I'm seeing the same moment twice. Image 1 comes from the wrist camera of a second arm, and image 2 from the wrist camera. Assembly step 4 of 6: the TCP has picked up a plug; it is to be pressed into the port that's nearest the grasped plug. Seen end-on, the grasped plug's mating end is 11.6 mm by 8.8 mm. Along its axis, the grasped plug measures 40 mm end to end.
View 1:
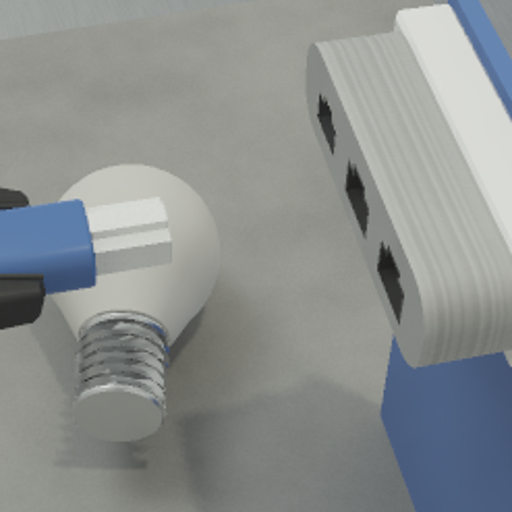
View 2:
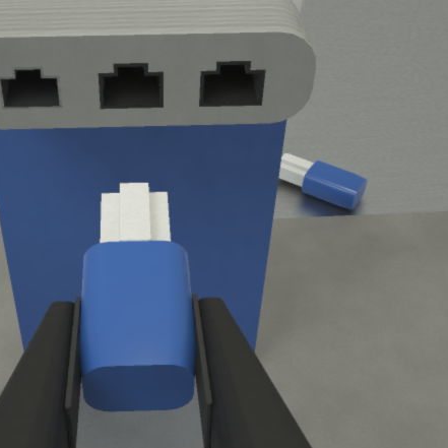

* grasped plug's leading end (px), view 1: [166, 229]
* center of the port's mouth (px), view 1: [356, 199]
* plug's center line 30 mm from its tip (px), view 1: [11, 254]
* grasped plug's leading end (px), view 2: [134, 206]
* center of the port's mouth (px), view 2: [131, 90]
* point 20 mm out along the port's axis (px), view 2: [132, 145]
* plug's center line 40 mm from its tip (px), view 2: [138, 388]
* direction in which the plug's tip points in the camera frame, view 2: [-0.03, -0.68, 0.73]
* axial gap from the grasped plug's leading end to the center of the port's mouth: 39 mm
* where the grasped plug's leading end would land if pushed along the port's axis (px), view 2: [131, 90]
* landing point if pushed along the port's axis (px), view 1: [356, 199]
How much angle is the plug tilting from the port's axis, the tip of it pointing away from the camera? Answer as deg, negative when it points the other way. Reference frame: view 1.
0
